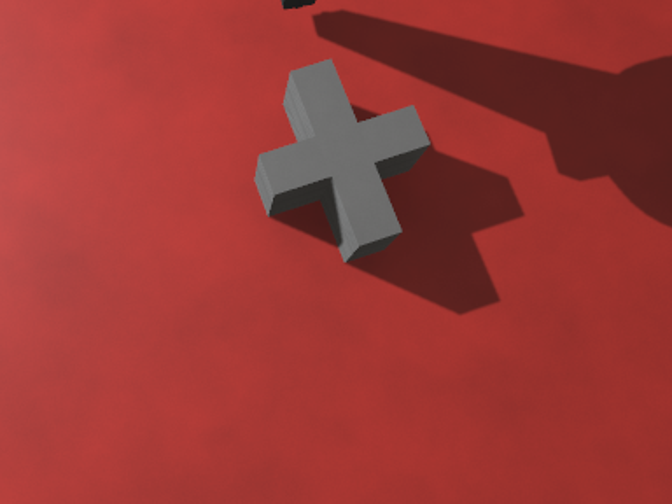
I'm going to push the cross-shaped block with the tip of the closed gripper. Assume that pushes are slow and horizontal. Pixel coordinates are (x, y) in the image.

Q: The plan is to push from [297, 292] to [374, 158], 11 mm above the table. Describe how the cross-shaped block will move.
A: It slides, and turns counterclockwise by about 40° (seen from above).
